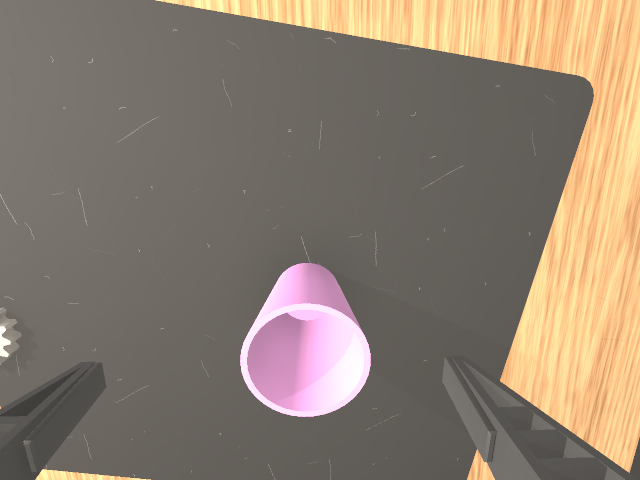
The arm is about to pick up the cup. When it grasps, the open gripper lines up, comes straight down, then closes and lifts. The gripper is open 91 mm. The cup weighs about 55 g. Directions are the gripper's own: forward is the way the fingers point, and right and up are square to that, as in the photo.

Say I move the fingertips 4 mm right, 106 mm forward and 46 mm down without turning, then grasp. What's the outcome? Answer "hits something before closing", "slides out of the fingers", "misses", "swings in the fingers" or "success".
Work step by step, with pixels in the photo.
Open fingertips: [221, 328] and [381, 325]
Their height above the table: 70 mm
Way in: clear.
The fingers overlap it by 19 mm from their tips.
Width at the pads: 65 mm
Once gripped, the pads press on it about 10° from head-on.
Weight: about 55 g
Center of mass: [306, 320], 11 mm horizontally from the middle of where it's gripped
The pads can hold that.
Answer: success

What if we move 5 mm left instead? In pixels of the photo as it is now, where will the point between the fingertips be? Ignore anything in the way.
[258, 371]

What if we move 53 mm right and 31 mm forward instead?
[434, 315]
